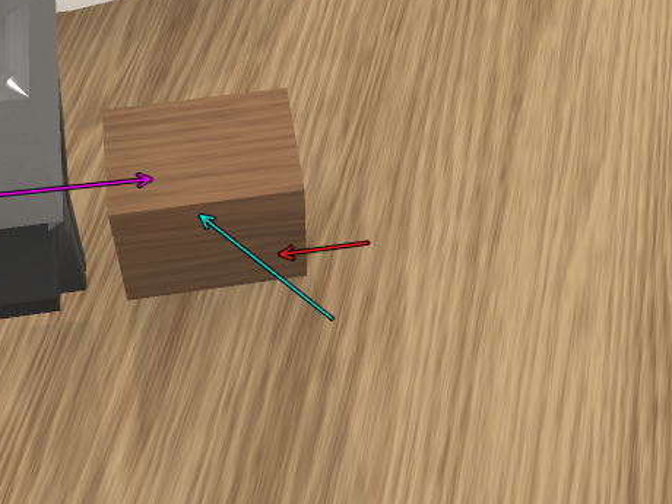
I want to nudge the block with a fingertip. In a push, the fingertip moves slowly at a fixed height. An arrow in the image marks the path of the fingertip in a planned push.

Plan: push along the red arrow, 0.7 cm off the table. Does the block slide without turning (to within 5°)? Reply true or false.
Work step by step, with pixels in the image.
The push goes from (367, 242) to (280, 254).
In the image, it goes mostly left.
The center of mass is at (206, 194). Projected to the push's height, it's at (209, 221).
The push's line passes below the center of mass.
Pushing left, below the center of mass, turns it clockwise.
Answer: false
